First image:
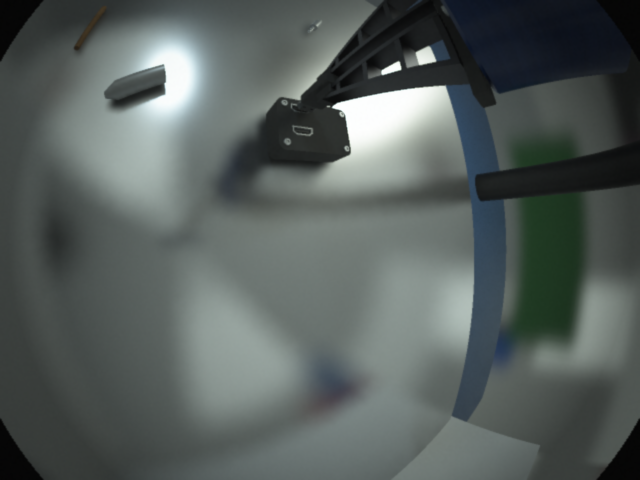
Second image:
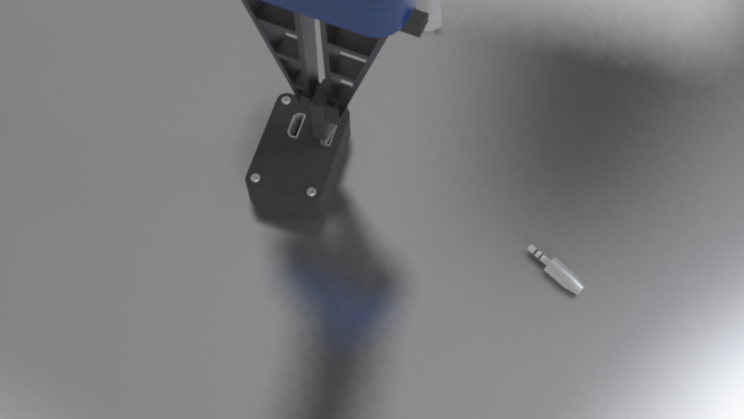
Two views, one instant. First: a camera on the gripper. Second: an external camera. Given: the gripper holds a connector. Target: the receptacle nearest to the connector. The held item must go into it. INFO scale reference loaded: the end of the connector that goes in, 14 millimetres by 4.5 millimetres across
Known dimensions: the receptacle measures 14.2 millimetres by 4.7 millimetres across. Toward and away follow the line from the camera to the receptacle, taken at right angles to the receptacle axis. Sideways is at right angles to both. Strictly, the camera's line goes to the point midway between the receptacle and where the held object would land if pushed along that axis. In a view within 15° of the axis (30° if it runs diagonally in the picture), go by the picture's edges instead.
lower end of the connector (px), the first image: (305, 108)
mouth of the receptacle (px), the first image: (300, 108)
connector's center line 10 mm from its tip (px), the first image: (312, 101)
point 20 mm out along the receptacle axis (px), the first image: (315, 95)
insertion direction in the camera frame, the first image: [-0.55, 0.00, 0.83]
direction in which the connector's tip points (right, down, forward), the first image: [-0.55, 0.00, 0.83]
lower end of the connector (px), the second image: (327, 135)
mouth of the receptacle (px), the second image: (328, 132)
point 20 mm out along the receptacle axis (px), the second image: (326, 112)
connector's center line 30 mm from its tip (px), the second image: (324, 103)
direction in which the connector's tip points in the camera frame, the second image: [0.00, 0.47, 0.88]
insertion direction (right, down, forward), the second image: [0.00, 0.47, 0.88]
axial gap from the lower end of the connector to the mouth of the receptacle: 1.7 mm
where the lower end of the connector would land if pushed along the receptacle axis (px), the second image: (327, 136)
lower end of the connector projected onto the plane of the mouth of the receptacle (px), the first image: (303, 109)
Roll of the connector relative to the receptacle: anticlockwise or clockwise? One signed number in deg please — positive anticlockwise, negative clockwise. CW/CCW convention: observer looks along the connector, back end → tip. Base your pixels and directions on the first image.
-7.3
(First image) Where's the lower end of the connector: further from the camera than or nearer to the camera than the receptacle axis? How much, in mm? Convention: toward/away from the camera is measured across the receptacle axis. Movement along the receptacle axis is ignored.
further, 1.9 mm
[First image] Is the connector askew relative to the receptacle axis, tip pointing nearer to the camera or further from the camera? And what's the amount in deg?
0.0 deg
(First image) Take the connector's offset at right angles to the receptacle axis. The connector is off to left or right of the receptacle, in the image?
Right
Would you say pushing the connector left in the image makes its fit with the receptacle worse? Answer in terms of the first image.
No
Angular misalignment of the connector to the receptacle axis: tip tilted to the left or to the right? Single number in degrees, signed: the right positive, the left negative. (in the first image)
0.0
